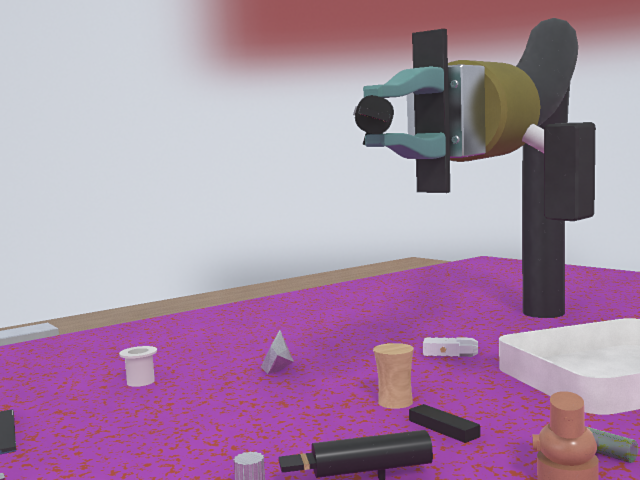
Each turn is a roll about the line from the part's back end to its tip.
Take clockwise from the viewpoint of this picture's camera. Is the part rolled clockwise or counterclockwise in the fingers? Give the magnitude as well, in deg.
19° clockwise
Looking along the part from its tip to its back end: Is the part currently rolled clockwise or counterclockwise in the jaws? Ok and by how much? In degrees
19° clockwise
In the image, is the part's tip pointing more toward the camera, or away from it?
toward
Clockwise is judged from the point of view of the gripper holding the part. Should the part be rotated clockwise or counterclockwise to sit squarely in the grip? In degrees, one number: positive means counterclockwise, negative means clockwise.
-19
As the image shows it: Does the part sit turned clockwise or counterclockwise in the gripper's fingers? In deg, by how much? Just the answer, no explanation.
19° clockwise
